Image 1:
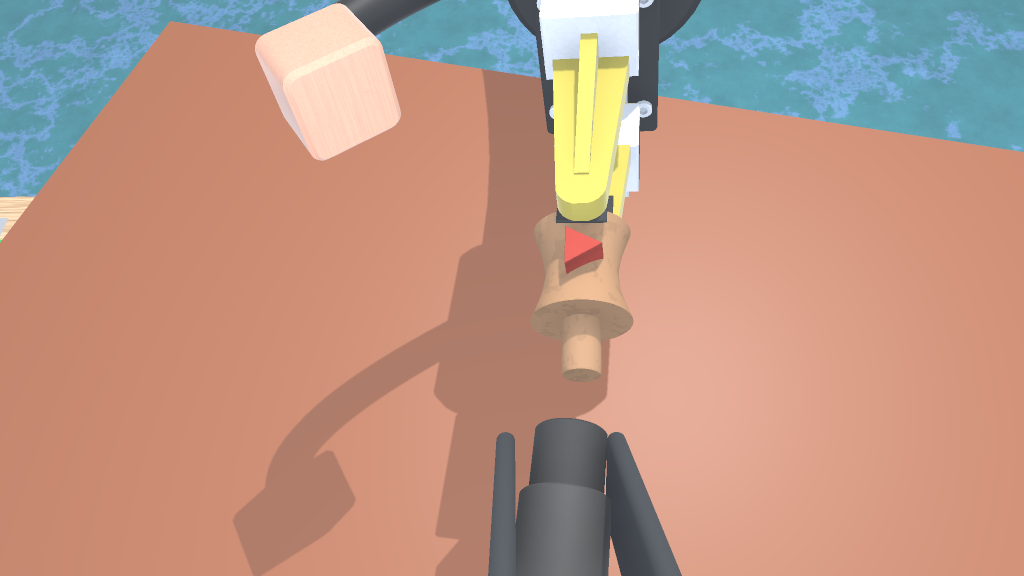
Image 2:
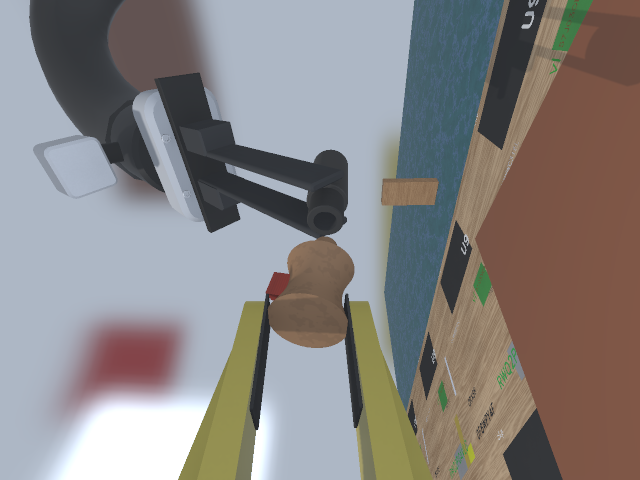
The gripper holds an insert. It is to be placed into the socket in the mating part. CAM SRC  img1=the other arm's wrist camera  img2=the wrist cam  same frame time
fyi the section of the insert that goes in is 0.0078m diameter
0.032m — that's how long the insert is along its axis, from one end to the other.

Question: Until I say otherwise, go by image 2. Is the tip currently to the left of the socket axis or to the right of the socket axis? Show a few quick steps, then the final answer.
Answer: Tip at (325, 245), socket at (325, 221)
Gap along the axis ≈ 12.0 mm
Pushed straight in, it lands at (327, 223)
Its miss has a component of 2.7 px right
Scale that way ≈ 2.74 px/mm
Offset = 2.7 / 2.74 = 1.0 mm
Answer: right

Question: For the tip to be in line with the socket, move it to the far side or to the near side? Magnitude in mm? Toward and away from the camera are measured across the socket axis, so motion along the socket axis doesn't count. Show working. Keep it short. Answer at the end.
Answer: Image 2: tip at (325, 245), socket at (325, 221)
Image 1: tip at (581, 375), socket at (571, 431)
Let g be the gap along the axis, d the offset away from image 2's camera, and s the offset to the right in image 2
s ≈ 1.0 mm
In image 2 it looks 7.9 mm out along the axis: 0.6 g + 0.8 d - 0.01 s = 7.9
In image 1 it looks 10.9 mm out along the axis: 0.93 g + 0.05 d - 0.36 s = 10.9
Solving: g = 12.1 mm, d = 0.8 mm
Answer: near side, 0.8 mm

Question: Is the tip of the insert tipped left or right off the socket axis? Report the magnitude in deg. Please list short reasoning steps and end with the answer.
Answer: Tip at (325, 245)
30 mm back along its center line: (308, 316)
If it were straight, that would be at (319, 322)
The difference has a component of 10.8 px left
At about 3.9 px/mm, that's 10.8 / 3.9 = 2.8 mm
Its rear end leans asin(2.8 / 30) = 5° that way, so its tip points right
Answer: right, 5 deg

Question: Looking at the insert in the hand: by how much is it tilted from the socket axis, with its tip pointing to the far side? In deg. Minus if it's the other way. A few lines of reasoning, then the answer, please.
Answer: Tip at (325, 245)
30 mm back along its center line: (308, 316)
If it were straight, that would be at (319, 322)
The difference has a component of 4.5 px to the near side
At about 2.29 px/mm, that's 4.5 / 2.29 = 2.0 mm
Its rear end leans asin(2.0 / 30) = 4° that way, so its tip points to the far side
Answer: 4
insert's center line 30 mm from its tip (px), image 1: (581, 243)
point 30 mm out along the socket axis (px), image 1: (583, 294)
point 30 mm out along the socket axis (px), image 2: (319, 284)
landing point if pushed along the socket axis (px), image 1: (576, 433)
